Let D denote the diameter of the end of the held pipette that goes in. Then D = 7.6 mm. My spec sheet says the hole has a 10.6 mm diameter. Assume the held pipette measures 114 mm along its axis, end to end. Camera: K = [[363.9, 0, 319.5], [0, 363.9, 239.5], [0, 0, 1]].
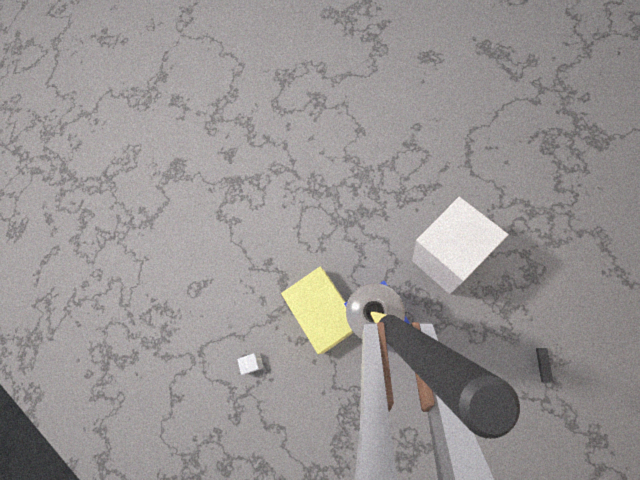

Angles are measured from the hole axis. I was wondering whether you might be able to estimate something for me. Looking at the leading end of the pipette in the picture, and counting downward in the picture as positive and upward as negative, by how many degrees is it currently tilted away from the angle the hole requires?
-6.7°
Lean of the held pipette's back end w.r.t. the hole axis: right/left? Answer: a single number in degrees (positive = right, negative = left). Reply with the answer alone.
+9.0
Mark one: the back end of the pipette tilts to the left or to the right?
right
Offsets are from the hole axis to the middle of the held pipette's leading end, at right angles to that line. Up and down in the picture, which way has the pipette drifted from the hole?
Down
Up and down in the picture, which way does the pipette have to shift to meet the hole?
Up
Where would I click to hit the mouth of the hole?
[373, 311]
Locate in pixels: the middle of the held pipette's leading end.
[372, 313]
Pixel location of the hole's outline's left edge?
[363, 311]
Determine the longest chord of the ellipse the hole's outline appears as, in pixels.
22 px
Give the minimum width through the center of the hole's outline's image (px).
21 px
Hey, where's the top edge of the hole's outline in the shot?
[373, 300]
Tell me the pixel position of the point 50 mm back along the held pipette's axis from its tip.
[395, 332]
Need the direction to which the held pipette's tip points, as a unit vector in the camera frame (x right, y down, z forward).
[0.00, 0.09, 1.00]
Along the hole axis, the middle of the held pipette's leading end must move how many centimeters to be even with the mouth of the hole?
Hard to tell from nearly end-on: probably 1.10 to 3.00 cm. A look from the side would help.
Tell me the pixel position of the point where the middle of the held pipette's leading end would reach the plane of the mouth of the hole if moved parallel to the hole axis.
[373, 313]
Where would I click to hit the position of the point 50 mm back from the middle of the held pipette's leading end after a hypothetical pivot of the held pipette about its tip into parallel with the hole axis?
[369, 312]
